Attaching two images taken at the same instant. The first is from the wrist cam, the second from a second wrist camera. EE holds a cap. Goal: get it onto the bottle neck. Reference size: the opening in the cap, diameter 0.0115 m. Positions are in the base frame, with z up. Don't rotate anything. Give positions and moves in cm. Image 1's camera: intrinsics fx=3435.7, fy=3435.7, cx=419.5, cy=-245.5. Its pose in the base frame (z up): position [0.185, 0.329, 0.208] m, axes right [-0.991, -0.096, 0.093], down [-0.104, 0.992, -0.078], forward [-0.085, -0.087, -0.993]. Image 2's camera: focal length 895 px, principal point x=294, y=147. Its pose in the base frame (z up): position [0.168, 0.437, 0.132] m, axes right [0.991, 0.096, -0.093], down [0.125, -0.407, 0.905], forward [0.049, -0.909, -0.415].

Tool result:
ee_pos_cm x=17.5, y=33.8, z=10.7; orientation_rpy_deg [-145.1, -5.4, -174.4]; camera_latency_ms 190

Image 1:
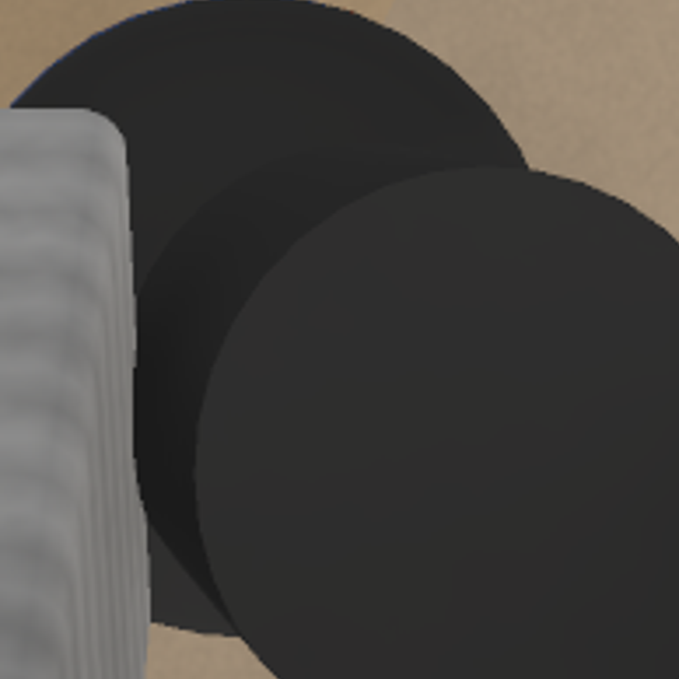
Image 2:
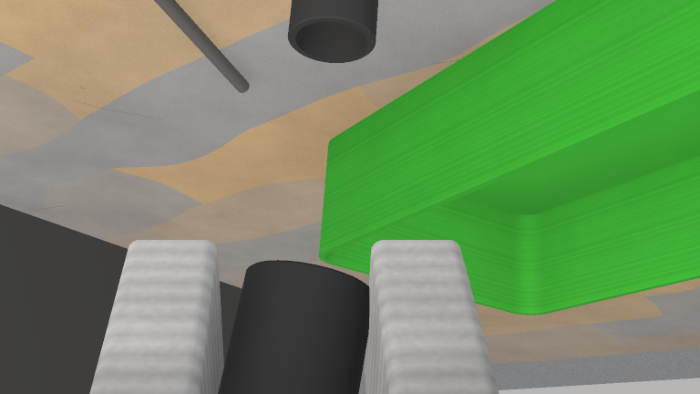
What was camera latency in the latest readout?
190 ms
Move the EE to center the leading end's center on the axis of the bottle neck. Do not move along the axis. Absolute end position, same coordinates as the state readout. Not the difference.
x=17.5, y=34.2, z=10.7
